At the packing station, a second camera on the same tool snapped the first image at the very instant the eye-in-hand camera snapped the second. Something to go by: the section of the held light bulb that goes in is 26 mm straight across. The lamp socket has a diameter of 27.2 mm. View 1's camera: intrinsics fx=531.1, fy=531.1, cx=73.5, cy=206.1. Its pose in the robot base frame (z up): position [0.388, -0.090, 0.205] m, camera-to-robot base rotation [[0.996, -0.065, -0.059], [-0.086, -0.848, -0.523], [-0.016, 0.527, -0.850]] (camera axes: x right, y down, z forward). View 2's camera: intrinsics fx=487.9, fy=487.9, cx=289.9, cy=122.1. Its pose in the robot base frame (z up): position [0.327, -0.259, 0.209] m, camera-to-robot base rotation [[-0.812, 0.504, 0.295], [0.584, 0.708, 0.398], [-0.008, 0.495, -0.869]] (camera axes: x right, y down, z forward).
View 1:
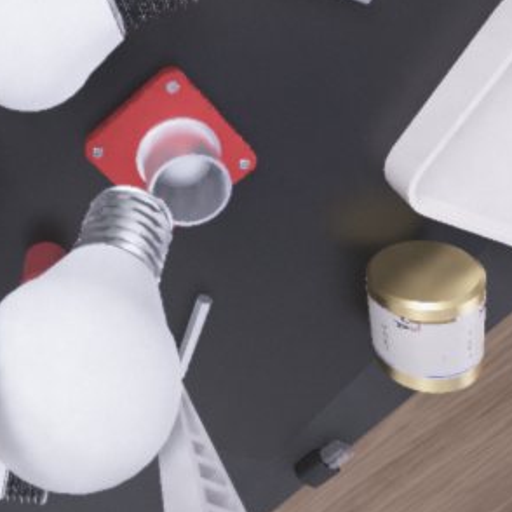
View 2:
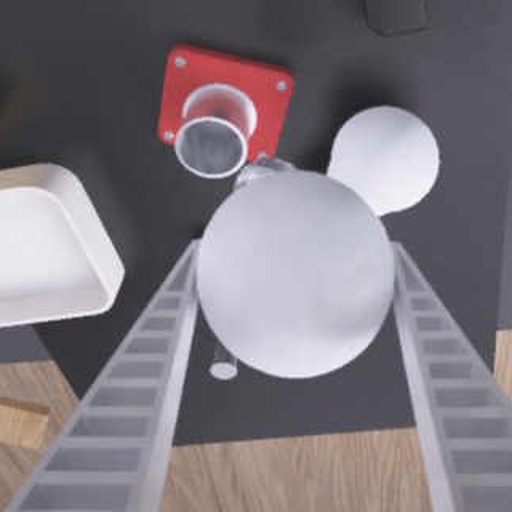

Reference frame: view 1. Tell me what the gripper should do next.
Tilt the held light bulb's back end 19° right and 5° toward the camera, pivoting on its leading end. Shift the held light bulb 20.2 mm right and 16.5 mm away from the camera. Then guide it straight in.
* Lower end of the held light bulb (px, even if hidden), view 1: (132, 216)
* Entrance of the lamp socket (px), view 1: (189, 191)
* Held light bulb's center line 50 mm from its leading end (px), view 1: (82, 355)
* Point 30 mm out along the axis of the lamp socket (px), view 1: (205, 239)
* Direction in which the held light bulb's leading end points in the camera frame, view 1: [0.31, -0.64, 0.70]
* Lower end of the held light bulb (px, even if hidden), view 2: (269, 190)
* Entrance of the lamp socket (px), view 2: (210, 148)
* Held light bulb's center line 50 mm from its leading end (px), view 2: (291, 257)
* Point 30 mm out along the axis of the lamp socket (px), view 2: (198, 193)
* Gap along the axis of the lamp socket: 33.0 mm
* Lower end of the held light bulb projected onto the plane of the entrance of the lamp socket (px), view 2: (272, 141)
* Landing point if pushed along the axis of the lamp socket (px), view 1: (125, 166)
